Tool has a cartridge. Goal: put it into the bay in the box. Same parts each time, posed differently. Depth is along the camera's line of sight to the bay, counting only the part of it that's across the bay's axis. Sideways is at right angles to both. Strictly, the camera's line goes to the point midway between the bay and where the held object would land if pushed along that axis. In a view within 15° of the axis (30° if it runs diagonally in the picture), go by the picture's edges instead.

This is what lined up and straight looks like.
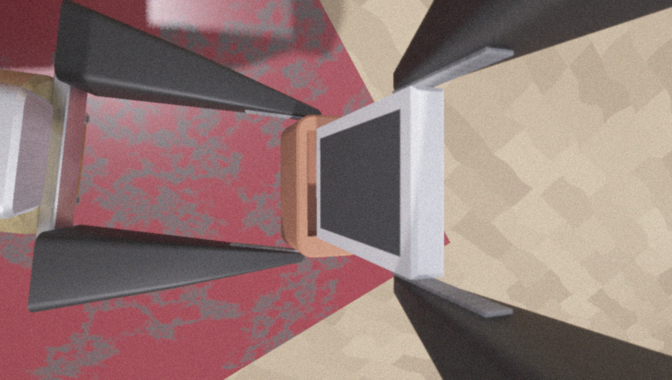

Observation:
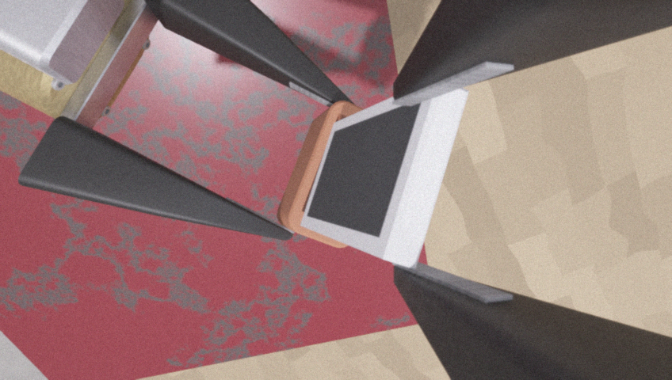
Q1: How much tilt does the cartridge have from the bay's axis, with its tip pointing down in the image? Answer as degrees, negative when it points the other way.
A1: -2
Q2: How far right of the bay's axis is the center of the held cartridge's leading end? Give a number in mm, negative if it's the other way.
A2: -4.0
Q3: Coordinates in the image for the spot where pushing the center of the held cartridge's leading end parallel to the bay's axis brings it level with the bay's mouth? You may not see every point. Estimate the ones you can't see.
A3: (320, 178)

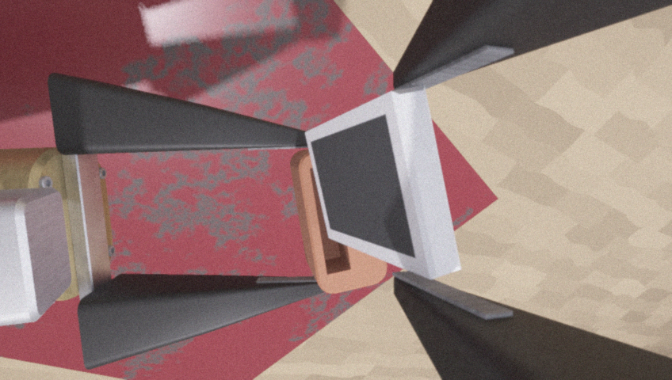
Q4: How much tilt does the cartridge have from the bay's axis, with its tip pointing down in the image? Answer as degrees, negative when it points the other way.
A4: 5
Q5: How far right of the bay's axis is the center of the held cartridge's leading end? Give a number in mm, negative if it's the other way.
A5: -1.9
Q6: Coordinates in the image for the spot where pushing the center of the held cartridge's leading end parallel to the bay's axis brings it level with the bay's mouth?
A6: (325, 183)

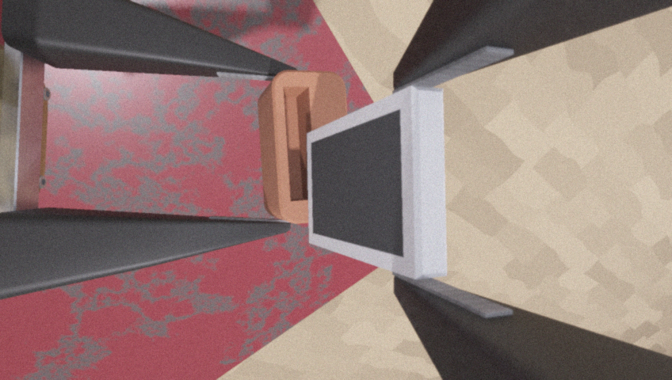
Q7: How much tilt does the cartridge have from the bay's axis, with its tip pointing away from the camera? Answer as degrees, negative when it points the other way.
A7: -2
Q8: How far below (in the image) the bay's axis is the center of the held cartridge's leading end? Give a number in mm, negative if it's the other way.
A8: 15.4
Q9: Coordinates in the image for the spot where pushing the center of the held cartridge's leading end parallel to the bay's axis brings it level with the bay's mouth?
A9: (316, 188)

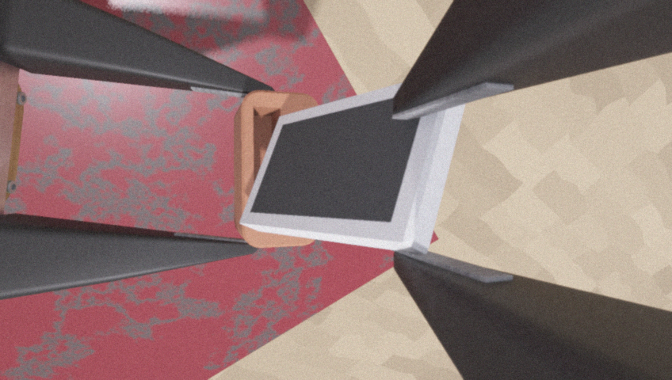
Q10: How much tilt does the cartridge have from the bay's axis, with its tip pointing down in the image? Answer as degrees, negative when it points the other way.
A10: 1
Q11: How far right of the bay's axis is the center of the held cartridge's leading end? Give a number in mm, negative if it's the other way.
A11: -0.4
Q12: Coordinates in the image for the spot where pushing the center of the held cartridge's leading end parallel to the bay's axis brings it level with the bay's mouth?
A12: (266, 173)

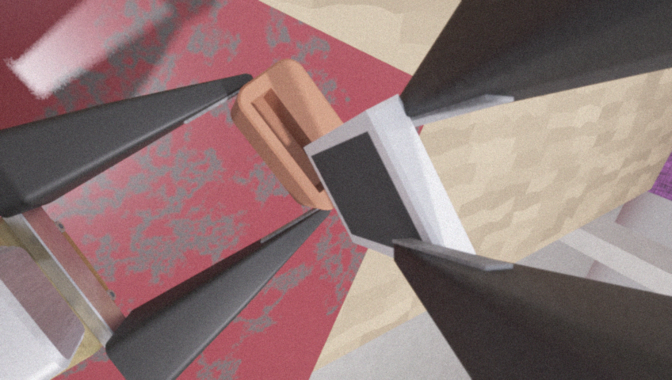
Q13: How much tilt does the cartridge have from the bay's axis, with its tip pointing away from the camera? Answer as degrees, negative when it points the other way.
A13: 4
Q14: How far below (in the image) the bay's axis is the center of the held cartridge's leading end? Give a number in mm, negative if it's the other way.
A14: 18.2
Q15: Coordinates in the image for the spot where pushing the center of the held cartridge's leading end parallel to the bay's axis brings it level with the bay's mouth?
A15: (333, 190)

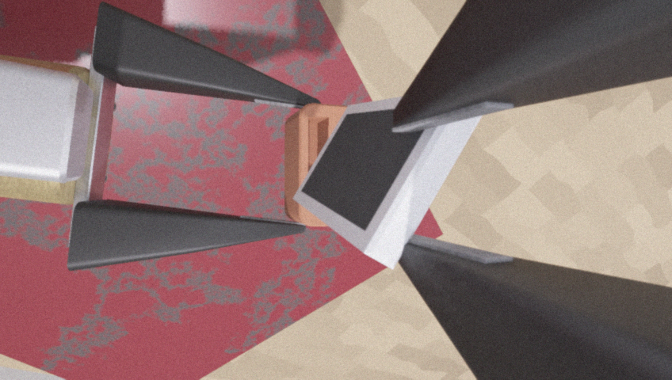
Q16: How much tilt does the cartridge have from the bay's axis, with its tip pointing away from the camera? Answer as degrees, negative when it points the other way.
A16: 2
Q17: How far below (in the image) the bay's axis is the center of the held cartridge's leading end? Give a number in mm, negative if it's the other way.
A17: -1.3
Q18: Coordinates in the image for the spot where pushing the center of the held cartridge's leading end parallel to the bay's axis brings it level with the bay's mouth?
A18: (305, 161)

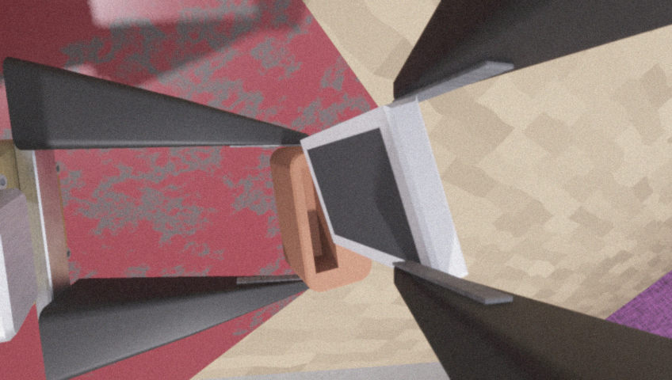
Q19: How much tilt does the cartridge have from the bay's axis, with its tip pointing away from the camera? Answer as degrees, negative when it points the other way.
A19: 6
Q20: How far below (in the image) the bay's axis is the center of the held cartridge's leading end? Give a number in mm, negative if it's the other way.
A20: -10.2
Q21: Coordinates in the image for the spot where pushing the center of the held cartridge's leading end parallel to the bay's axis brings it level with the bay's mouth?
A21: (323, 187)
